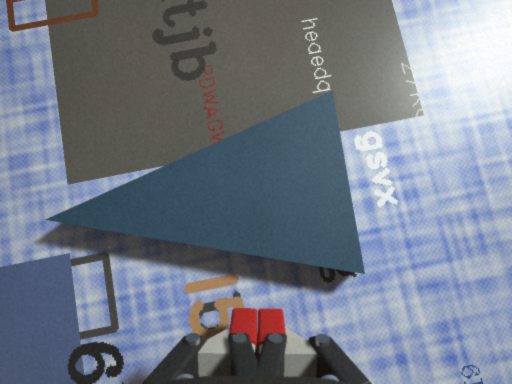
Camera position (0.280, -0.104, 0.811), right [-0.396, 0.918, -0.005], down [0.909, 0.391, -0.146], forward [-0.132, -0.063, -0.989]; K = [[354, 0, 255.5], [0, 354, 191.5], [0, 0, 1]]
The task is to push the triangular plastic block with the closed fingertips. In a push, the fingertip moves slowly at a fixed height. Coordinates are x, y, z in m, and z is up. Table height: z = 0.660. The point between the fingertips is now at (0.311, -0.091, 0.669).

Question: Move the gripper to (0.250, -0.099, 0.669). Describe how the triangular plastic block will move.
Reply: It slides, and turns counterclockwise by about 35° (seen from above).
